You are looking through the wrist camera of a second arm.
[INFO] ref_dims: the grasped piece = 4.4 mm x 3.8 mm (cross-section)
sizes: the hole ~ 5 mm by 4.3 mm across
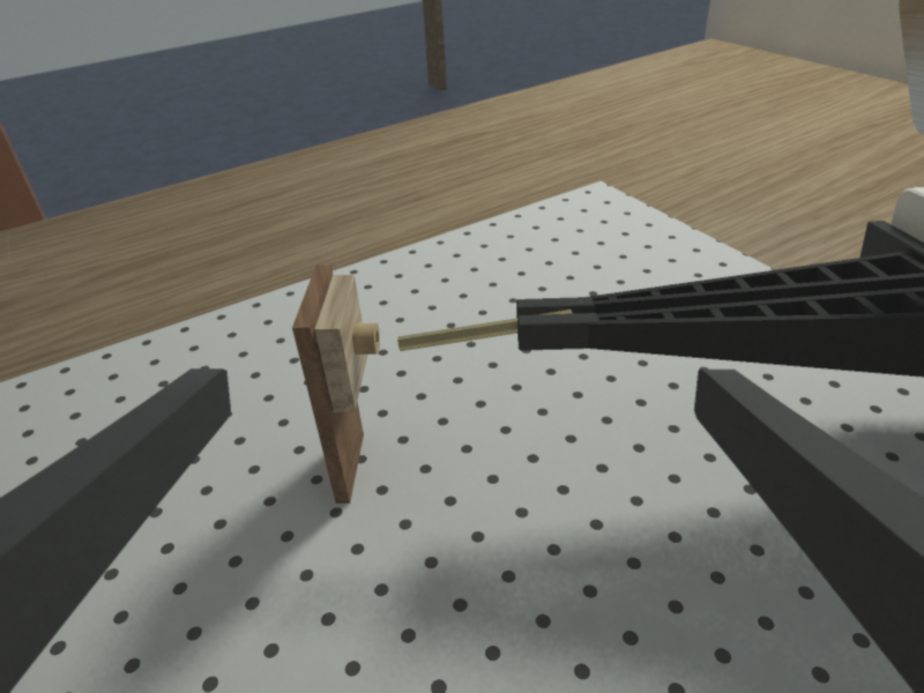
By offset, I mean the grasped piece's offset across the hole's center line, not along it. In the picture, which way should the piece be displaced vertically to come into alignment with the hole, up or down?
Up

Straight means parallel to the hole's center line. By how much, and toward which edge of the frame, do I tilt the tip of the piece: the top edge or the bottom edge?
8° toward the top edge

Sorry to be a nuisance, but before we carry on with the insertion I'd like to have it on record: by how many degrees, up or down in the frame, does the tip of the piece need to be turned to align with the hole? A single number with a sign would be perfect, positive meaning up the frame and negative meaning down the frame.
+8°
